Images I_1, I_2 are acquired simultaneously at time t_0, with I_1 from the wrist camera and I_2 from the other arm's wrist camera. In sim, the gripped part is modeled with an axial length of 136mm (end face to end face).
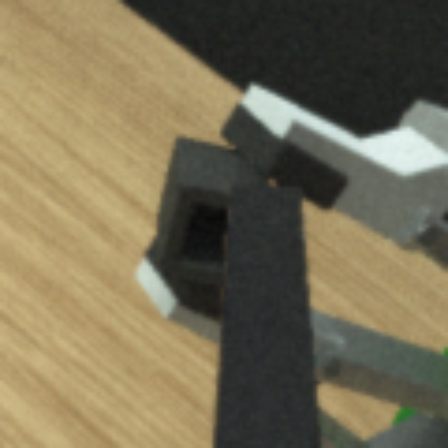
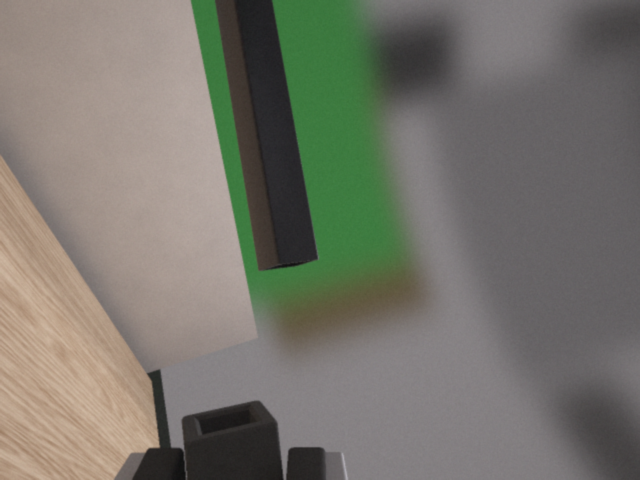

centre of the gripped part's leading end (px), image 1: [264, 219]
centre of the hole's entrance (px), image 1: [216, 238]
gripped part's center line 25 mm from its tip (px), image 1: [264, 300]
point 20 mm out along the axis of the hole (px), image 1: [224, 289]
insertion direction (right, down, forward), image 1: [-0.05, -0.57, 0.82]
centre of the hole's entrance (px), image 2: [227, 418]
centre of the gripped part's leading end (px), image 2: [288, 265]
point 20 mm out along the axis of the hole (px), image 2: [216, 318]
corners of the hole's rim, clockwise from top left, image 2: [198, 417], [248, 405], [258, 420], [202, 433]
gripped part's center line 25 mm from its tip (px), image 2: [269, 153]
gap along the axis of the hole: 29.0 mm
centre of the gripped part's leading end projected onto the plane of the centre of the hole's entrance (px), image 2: [303, 402]
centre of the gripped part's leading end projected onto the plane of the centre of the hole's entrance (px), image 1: [247, 151]
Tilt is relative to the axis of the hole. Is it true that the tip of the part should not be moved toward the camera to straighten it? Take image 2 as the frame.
Yes
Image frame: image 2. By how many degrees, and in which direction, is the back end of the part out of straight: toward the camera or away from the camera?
4.7°, away from the camera
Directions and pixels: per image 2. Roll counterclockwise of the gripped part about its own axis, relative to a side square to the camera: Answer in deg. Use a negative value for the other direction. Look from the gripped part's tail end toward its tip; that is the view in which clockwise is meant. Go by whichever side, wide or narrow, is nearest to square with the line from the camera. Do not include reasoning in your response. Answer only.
29.9
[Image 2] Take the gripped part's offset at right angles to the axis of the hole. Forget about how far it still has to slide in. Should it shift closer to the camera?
Yes
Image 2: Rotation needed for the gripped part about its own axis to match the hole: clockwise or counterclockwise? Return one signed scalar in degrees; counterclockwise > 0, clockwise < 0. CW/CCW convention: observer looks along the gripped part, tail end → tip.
-14.1
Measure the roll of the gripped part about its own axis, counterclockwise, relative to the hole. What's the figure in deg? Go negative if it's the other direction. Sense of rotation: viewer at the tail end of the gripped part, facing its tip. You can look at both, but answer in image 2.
14.1
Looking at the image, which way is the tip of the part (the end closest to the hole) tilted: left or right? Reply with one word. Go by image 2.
right
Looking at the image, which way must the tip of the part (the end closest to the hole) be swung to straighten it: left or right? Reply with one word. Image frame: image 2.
left
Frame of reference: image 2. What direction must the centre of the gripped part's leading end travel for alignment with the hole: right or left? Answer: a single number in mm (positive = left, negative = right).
15.7
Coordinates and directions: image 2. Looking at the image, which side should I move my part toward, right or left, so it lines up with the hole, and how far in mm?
Left, 15.7 mm
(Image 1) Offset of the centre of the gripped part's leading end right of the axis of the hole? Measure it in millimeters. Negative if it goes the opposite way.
7.8
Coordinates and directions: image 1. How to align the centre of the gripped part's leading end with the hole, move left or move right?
left
